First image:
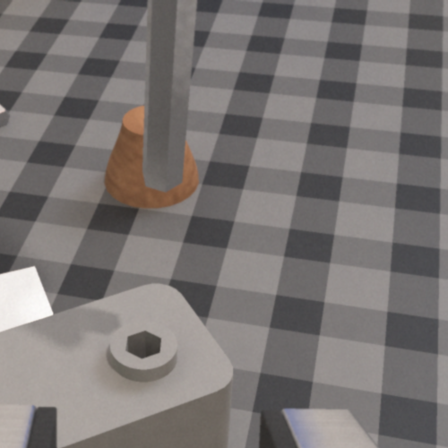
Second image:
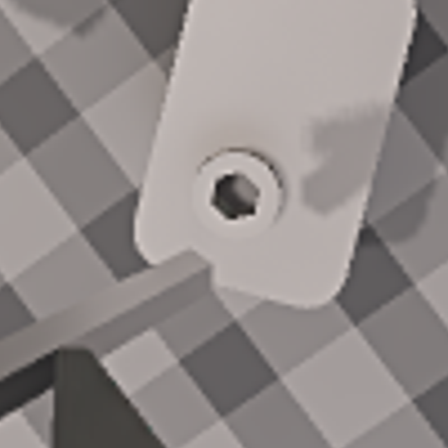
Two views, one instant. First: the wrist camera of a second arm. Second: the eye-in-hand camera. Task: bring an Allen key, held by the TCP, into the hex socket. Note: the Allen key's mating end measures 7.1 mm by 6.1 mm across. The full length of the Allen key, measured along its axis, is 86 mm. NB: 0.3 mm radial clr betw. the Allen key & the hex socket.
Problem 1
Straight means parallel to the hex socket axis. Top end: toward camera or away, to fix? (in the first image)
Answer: away
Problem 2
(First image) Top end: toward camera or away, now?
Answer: toward
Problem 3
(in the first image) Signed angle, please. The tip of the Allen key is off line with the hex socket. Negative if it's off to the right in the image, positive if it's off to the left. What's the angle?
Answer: 2°
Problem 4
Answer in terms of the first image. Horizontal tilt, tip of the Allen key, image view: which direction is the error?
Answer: Left
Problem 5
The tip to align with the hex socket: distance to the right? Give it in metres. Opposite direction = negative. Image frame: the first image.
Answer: -0.0038
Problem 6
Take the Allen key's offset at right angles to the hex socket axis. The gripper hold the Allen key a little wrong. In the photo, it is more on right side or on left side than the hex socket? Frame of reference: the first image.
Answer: Right side
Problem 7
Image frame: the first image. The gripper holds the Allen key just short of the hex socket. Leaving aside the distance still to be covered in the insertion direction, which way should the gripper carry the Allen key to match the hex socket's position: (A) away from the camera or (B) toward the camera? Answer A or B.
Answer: A
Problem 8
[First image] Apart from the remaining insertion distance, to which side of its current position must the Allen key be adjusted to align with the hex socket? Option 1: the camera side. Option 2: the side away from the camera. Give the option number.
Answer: 2
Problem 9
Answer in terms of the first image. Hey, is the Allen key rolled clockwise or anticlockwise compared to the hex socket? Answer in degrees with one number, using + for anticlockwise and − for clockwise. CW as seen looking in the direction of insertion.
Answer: 14
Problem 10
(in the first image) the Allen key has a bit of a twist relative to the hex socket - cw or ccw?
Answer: ccw
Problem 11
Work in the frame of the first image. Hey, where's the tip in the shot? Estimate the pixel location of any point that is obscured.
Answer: (162, 178)
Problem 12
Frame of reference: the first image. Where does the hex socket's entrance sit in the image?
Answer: (143, 344)
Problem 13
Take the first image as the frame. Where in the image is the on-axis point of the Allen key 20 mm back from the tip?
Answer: (167, 87)
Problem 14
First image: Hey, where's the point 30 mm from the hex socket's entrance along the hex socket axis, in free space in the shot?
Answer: (140, 225)
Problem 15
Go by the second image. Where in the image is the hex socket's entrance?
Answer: (235, 195)
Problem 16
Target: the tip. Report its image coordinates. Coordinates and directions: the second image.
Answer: (190, 275)
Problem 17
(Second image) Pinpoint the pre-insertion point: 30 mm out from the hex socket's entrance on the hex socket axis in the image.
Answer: (222, 240)
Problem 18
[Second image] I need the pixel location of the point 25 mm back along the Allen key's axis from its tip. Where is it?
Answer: (133, 306)
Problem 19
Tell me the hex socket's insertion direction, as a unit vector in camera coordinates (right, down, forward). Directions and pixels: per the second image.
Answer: [0.14, -0.09, 0.99]
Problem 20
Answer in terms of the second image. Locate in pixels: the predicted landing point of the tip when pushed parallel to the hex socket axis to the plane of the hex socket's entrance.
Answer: (212, 208)
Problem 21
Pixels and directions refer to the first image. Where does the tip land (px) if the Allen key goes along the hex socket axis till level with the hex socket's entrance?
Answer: (162, 349)
